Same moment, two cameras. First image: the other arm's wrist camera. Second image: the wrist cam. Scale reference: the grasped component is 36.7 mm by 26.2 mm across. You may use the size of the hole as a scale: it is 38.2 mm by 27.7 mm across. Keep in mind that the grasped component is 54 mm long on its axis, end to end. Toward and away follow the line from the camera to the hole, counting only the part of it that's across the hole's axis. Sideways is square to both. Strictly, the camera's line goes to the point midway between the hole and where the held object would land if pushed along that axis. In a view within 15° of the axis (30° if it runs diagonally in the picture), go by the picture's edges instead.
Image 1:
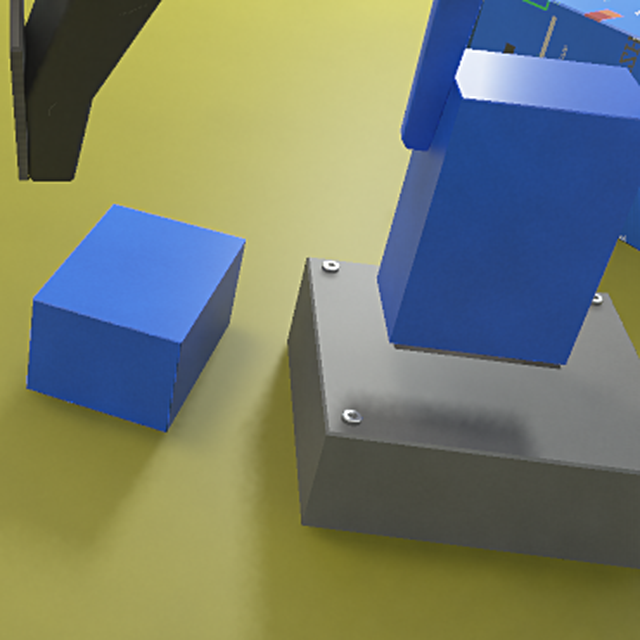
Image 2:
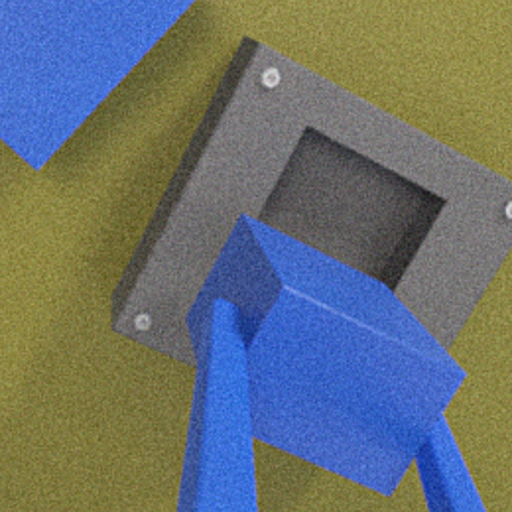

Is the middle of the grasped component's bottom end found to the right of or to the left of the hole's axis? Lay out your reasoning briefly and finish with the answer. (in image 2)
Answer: Leading end at [285, 300], hole at [348, 216]
Gap along the axis ≈ 14.2 mm
Pushed straight in, it lands at [275, 282]
Its miss has a component of 71.2 px left
Scale that way ≈ 4.22 px/mm
Offset = 71.2 / 4.22 = 16.9 mm
So: left

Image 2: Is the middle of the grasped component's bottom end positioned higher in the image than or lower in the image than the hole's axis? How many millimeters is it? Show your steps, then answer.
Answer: Leading end at [285, 300], hole at [348, 216]
Gap along the axis ≈ 14.2 mm
Pushed straight in, it lands at [275, 282]
Its miss has a component of 63.5 px toward the bottom of the picture
Scale that way ≈ 4.16 px/mm
Offset = 63.5 / 4.16 = 15.3 mm
So: lower, 15.3 mm
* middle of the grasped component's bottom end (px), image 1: [466, 320]
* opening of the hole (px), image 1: [468, 326]
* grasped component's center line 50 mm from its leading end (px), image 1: [541, 102]
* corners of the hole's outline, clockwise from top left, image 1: [381, 286], [536, 305], [561, 369], [394, 348]
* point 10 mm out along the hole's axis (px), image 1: [480, 290]
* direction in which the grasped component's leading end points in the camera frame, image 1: [-0.08, 0.78, 0.61]
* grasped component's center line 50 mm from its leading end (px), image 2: [334, 387]
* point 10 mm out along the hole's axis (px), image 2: [359, 226]
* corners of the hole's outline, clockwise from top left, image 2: [307, 124], [447, 200], [387, 302], [248, 233]
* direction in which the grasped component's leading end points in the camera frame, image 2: [-0.11, -0.33, 0.94]
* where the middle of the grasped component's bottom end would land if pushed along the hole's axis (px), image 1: [448, 373]

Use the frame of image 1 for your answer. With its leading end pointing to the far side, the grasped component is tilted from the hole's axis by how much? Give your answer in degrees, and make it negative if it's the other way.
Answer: 0

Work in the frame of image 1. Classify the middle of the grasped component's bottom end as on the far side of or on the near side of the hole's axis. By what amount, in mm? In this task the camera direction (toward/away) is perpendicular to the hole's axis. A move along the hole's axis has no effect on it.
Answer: near side, 22.7 mm
